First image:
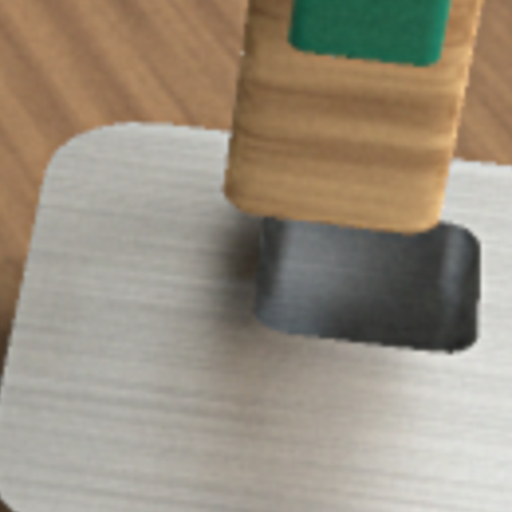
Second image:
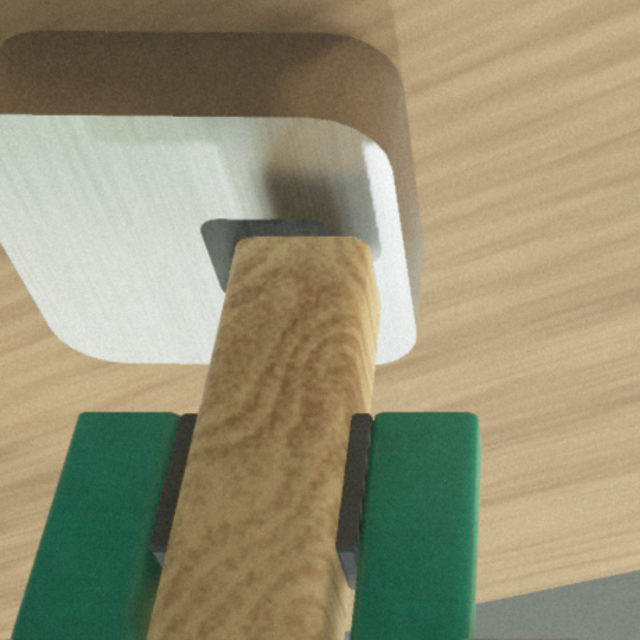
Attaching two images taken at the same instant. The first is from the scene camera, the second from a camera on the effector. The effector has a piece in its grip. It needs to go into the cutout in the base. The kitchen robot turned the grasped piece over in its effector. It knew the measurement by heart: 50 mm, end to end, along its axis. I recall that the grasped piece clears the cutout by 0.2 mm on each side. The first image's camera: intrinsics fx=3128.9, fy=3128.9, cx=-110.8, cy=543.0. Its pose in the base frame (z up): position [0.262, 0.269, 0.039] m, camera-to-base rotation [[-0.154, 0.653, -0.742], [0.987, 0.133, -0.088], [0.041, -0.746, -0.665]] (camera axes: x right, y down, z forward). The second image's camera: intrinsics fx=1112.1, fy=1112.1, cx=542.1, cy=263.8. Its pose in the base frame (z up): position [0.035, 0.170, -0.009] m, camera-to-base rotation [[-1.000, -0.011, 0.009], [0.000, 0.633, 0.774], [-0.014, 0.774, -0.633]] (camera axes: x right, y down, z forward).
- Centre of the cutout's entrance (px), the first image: (368, 276)
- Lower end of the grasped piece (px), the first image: (333, 170)
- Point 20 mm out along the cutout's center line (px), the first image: (409, 47)
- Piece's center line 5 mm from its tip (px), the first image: (342, 113)
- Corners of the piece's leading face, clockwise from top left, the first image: (244, 107), (431, 130), (426, 236), (231, 212)
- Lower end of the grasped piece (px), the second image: (312, 274)
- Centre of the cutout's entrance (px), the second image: (274, 261)
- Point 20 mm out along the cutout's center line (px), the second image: (246, 394)
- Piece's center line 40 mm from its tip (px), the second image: (259, 586)
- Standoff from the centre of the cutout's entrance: 5 mm
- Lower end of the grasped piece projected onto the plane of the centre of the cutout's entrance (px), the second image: (317, 244)
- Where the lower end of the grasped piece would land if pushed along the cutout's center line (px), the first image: (324, 223)
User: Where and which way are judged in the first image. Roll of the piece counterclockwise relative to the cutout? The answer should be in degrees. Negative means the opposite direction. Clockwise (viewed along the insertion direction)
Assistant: 0.0
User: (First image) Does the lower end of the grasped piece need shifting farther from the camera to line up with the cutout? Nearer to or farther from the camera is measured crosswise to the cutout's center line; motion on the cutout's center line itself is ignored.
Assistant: No
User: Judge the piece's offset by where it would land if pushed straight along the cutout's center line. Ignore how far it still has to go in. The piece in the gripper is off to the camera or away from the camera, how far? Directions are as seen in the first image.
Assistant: Away from the camera, 6 mm.
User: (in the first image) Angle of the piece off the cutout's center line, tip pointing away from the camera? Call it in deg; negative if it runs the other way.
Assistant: -0.8
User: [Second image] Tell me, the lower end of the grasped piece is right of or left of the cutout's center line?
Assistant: Right
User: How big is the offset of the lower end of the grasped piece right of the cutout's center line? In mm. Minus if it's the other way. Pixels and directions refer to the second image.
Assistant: +5
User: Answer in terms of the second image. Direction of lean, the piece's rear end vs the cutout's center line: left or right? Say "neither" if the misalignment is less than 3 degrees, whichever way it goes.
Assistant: neither
